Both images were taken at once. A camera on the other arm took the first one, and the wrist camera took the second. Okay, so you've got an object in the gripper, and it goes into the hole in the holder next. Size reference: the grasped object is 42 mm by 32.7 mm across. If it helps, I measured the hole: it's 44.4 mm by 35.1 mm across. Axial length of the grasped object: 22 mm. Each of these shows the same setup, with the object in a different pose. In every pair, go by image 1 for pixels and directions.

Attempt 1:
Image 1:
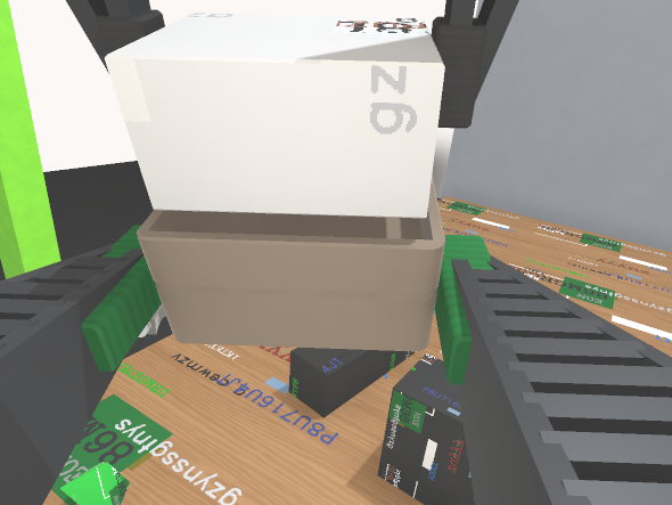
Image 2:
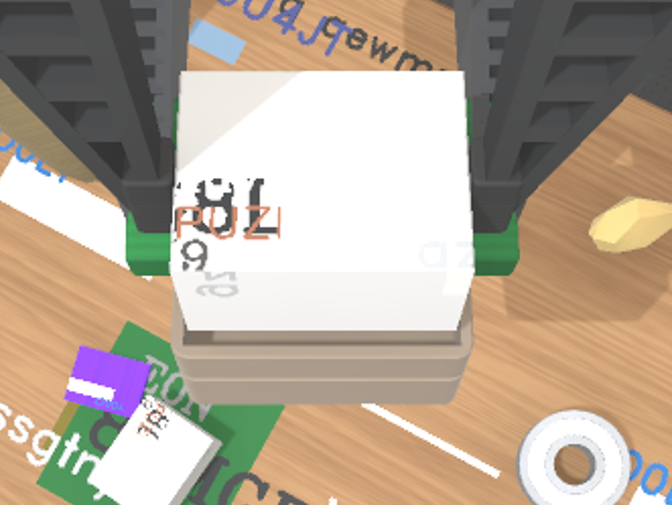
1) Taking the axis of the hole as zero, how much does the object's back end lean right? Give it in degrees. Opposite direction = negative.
0

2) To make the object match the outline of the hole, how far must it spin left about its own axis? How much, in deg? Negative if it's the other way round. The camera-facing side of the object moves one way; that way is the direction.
0

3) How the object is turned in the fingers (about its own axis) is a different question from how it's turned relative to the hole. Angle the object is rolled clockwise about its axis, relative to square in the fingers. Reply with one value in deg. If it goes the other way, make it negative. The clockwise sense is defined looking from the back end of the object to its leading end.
0

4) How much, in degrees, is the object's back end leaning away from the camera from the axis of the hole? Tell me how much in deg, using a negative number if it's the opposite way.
0

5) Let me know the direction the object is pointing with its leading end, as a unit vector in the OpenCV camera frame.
[-0.02, 0.78, 0.62]

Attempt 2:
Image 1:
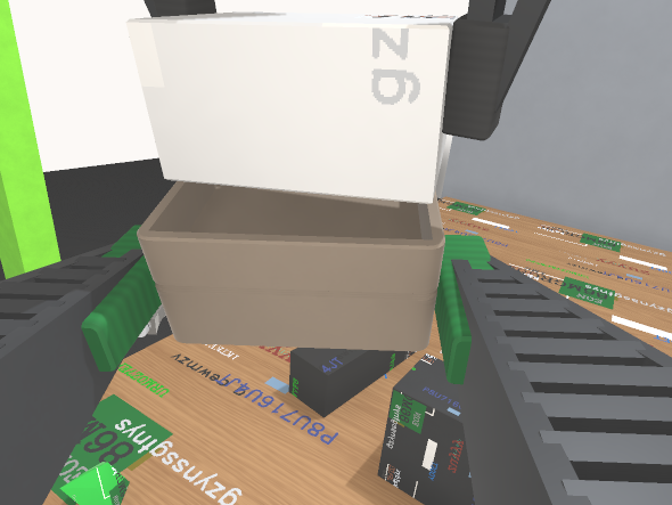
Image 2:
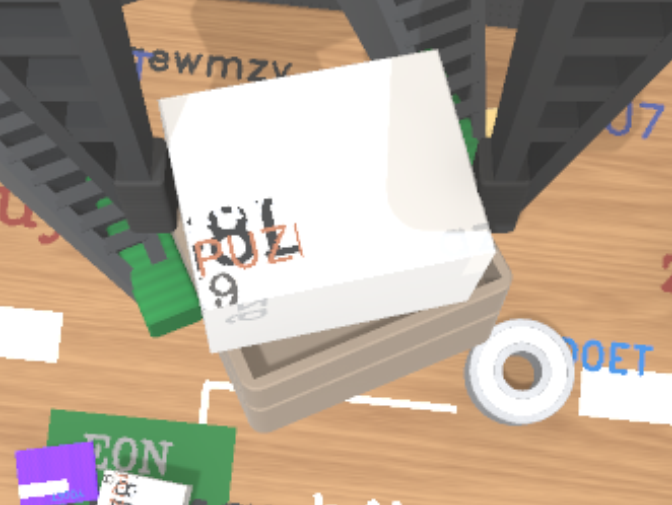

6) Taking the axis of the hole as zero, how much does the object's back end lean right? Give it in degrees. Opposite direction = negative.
0

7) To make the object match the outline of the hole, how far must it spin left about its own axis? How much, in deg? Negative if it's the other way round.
-10

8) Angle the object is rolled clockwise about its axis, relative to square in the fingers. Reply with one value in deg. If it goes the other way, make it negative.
-13

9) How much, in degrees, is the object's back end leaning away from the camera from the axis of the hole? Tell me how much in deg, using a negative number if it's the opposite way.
6

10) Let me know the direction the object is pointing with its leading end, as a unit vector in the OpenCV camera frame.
[-0.01, 0.84, 0.53]

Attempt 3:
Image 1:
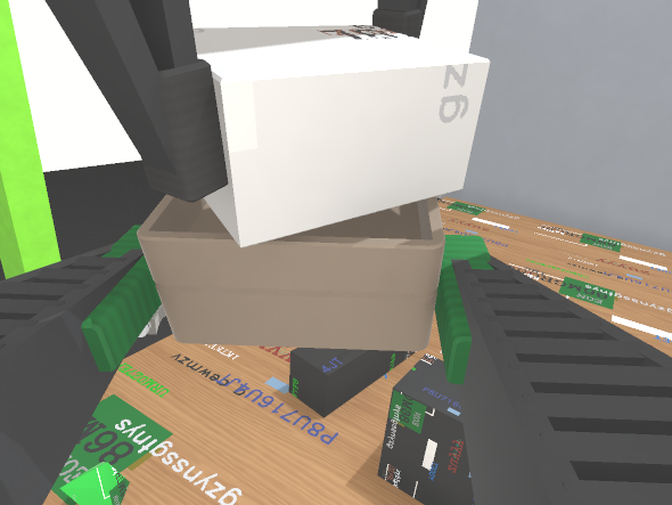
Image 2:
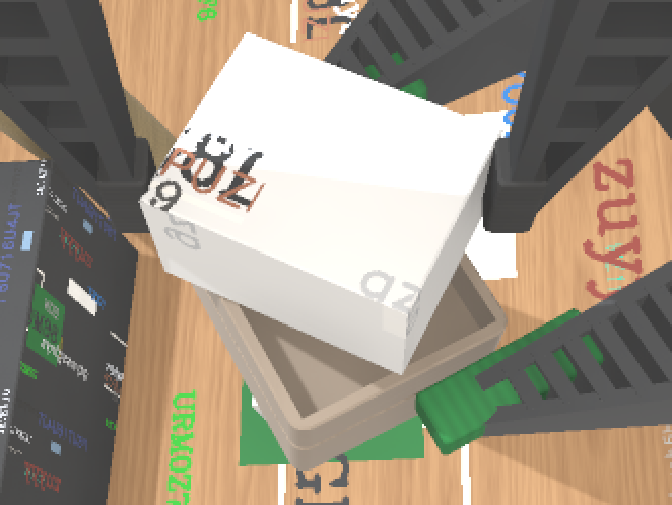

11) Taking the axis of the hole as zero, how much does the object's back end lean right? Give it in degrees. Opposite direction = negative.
3

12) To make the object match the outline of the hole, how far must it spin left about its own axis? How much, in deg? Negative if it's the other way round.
35

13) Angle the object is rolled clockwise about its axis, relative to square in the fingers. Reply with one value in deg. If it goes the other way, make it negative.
27

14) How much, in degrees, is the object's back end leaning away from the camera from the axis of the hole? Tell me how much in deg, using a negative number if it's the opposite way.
2

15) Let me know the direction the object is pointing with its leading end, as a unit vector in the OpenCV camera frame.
[-0.07, 0.80, 0.60]

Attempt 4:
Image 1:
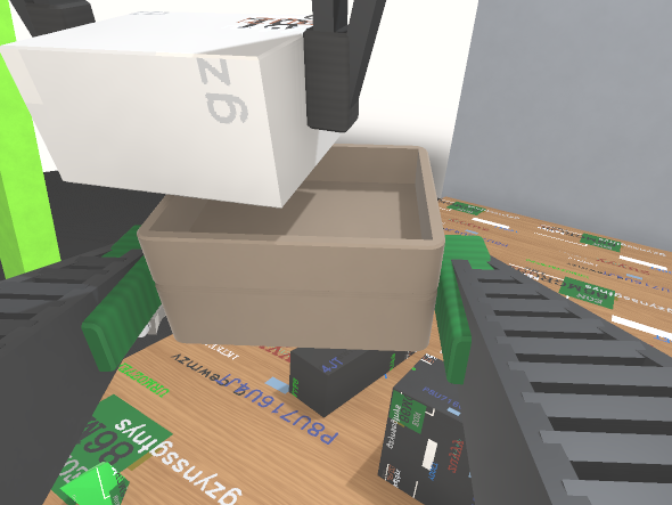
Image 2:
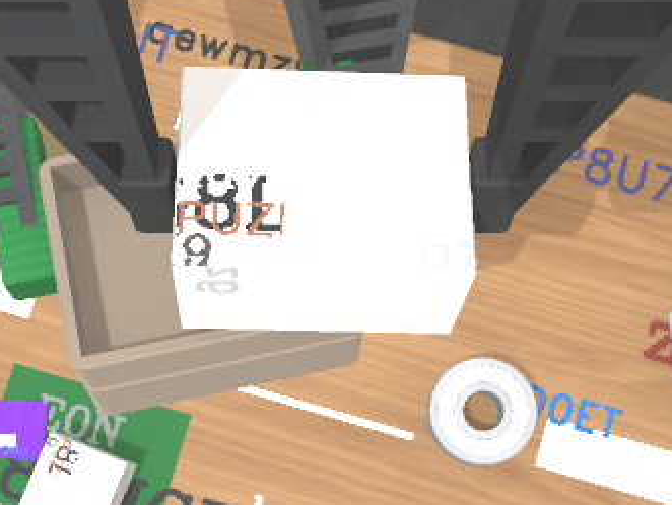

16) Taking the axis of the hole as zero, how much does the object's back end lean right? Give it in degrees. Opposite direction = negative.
-2

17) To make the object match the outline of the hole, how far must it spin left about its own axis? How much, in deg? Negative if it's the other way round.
-13

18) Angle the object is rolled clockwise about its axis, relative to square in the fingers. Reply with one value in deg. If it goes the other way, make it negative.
0

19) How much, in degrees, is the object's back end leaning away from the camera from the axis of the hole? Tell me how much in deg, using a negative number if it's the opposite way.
1

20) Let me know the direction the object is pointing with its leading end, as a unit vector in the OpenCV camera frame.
[0.02, 0.78, 0.62]
